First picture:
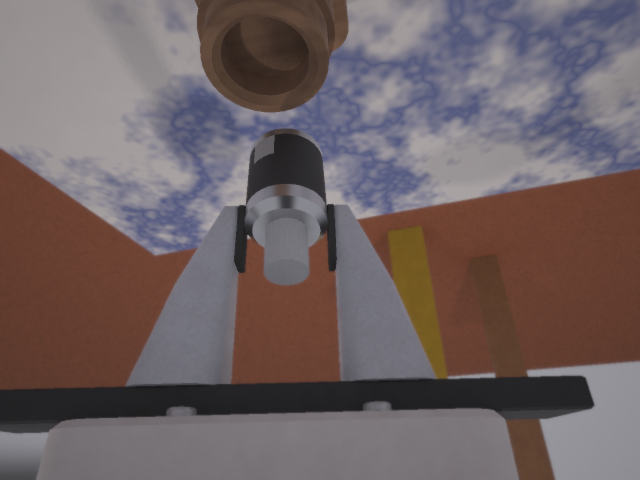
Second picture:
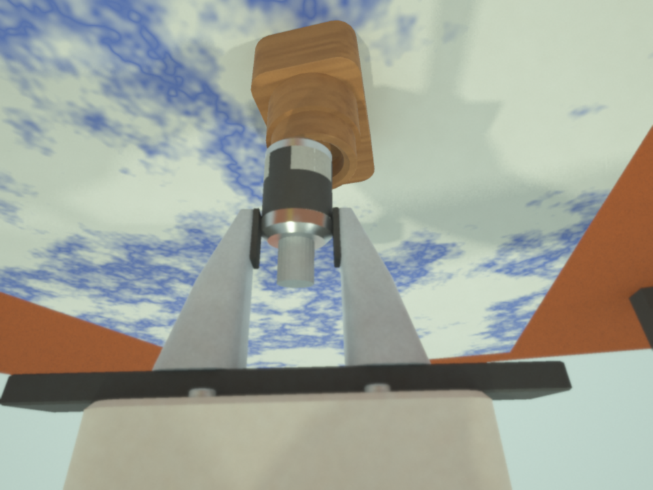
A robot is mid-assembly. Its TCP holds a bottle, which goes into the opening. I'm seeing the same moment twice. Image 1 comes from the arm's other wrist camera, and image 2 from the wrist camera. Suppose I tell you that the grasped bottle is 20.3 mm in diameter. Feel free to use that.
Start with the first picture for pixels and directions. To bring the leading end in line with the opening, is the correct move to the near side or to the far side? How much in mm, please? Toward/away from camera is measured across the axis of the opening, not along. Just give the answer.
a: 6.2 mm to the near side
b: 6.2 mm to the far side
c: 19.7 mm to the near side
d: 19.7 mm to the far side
c

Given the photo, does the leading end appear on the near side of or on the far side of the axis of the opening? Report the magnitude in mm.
far side, 19.7 mm

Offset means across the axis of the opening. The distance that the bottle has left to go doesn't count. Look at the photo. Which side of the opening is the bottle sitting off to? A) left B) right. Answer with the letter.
B

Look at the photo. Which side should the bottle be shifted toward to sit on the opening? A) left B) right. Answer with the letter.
A

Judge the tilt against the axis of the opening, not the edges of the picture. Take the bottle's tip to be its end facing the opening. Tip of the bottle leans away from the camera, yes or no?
Yes

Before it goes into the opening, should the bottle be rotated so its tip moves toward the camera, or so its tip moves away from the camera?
It should be rotated so its tip moves toward the camera.
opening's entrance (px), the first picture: (265,64)
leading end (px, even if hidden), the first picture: (286,154)
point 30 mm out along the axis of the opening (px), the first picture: (260,155)
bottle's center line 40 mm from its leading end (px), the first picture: (286,267)
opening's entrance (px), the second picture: (313,166)
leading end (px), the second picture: (299,152)
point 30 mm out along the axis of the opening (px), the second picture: (314,235)
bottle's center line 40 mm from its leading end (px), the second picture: (295,279)
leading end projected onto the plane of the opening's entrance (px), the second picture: (299,124)
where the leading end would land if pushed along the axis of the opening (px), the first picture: (287,123)

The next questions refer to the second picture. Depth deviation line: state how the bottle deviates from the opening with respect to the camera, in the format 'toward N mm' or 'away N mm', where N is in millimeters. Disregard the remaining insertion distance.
toward 20.1 mm

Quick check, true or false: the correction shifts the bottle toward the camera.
False
